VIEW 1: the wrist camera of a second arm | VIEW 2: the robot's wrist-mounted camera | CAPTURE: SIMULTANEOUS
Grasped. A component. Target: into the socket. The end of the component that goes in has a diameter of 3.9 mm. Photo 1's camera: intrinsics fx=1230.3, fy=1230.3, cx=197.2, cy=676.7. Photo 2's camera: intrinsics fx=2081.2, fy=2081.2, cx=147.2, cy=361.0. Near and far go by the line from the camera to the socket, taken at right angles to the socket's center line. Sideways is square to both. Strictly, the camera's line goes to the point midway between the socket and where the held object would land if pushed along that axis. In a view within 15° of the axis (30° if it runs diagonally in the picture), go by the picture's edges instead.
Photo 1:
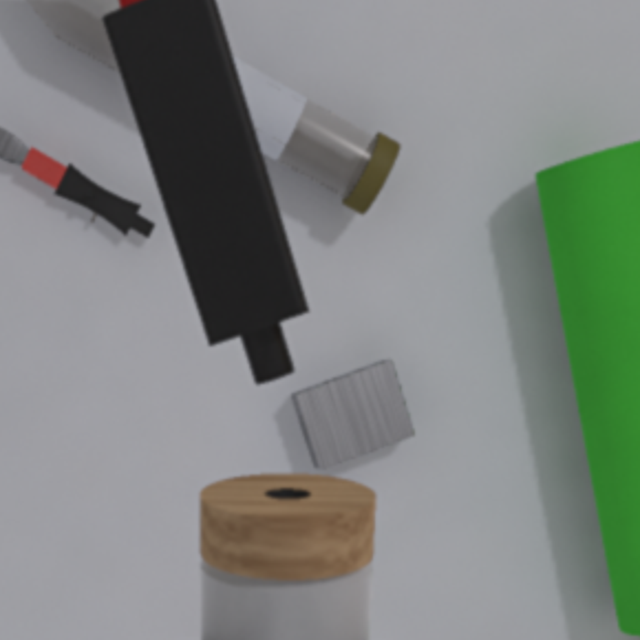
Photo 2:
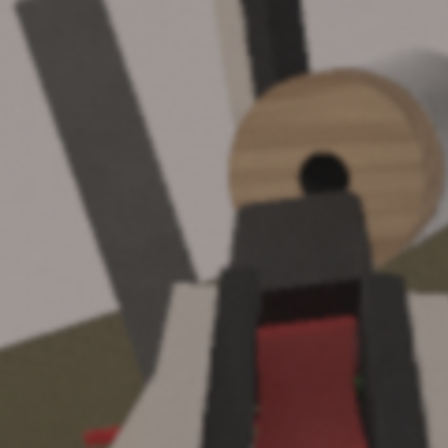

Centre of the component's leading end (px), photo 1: x=275, y=378
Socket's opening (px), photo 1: x=287, y=493
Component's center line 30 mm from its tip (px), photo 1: x=168, y=36
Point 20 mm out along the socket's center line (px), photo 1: x=292, y=268
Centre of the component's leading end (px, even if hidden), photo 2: x=302, y=231
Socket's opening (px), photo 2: x=324, y=178
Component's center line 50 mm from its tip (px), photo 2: x=309, y=429
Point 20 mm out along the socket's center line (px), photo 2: x=236, y=217
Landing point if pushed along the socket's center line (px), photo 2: x=343, y=210
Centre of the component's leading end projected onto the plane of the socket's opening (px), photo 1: x=273, y=486
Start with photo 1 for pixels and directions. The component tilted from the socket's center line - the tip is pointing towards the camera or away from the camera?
Towards
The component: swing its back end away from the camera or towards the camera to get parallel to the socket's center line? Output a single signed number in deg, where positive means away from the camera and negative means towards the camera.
-4
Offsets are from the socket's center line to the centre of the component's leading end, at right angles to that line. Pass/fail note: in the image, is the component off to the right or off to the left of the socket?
Off to the left
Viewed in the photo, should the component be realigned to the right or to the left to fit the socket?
Right
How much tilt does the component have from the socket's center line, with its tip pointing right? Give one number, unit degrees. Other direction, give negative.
19
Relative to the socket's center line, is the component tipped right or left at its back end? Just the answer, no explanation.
Left
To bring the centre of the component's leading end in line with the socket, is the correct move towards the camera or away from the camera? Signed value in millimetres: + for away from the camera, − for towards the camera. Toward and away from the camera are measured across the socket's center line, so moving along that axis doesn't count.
-3
